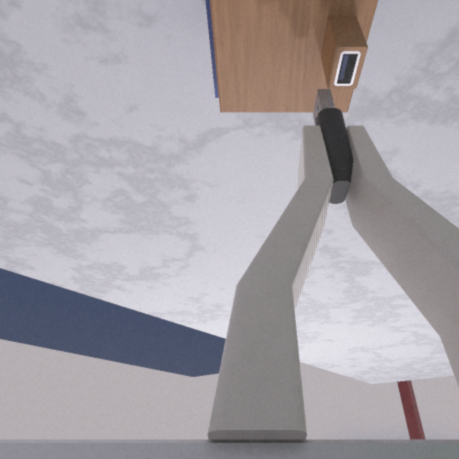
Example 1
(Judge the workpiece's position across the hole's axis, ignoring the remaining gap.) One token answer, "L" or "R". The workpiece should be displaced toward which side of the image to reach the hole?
R

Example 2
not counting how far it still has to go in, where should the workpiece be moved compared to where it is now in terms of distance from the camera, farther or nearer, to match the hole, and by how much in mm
nearer, 8 mm
